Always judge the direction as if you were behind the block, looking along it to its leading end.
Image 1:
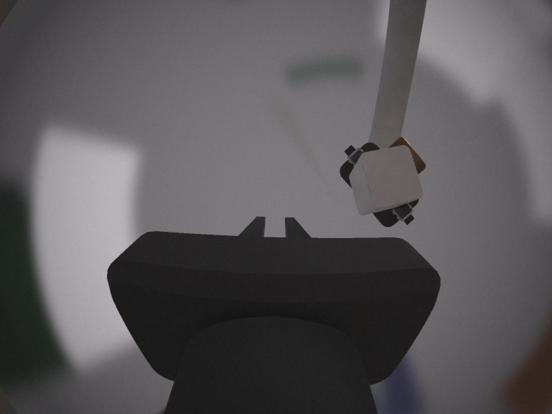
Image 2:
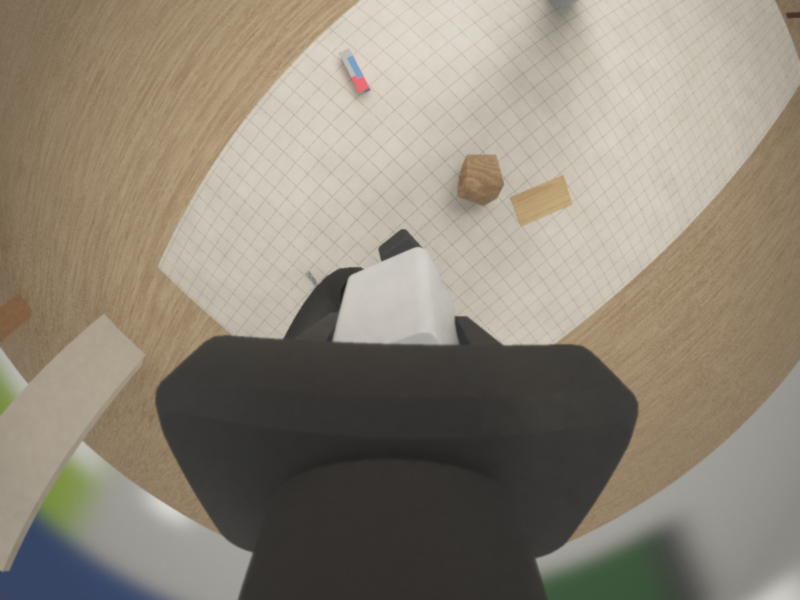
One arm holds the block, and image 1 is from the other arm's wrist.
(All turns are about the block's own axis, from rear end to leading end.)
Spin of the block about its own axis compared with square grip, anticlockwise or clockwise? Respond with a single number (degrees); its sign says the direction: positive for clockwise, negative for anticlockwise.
-28
